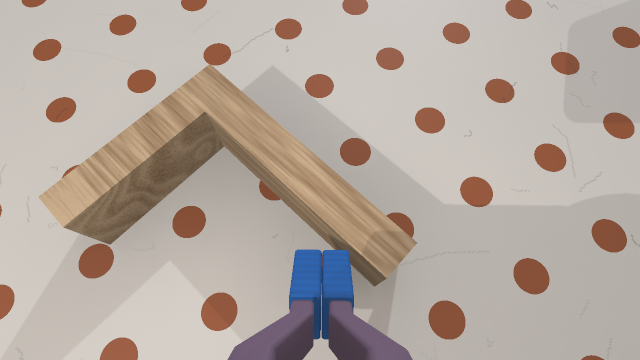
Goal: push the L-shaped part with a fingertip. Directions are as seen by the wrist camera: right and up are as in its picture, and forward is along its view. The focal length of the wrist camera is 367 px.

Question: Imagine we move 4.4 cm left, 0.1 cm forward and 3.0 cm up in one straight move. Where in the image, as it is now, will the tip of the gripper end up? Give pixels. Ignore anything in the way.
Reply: (183, 175)

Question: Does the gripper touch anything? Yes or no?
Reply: No

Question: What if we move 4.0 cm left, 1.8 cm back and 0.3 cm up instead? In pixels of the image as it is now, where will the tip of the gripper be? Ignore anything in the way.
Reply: (172, 274)

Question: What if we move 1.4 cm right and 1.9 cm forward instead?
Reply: (361, 257)

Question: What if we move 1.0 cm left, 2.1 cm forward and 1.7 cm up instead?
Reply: (293, 210)

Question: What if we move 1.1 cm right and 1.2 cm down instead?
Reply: (357, 307)

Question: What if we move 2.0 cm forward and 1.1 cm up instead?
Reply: (321, 226)

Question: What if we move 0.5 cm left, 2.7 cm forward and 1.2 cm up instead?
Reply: (308, 220)
